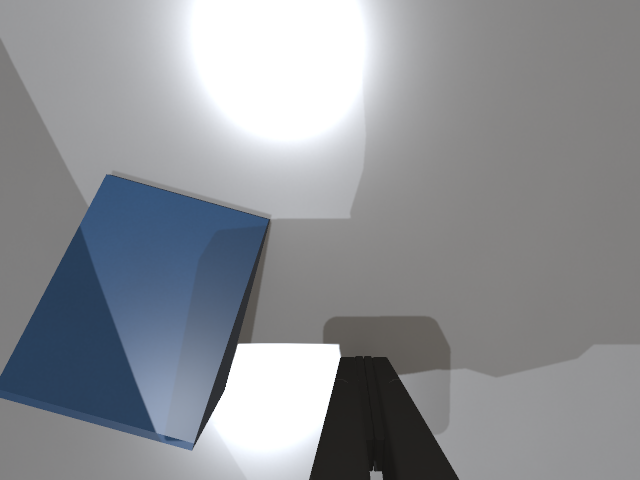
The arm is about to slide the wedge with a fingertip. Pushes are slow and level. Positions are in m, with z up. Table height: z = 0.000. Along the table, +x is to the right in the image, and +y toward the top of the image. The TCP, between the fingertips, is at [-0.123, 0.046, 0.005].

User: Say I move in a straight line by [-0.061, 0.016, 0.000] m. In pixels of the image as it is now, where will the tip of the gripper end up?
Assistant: [161, 316]

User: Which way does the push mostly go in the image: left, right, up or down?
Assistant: left

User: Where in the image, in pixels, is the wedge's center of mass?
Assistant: [148, 319]

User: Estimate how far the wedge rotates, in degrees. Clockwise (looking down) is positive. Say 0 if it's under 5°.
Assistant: 0
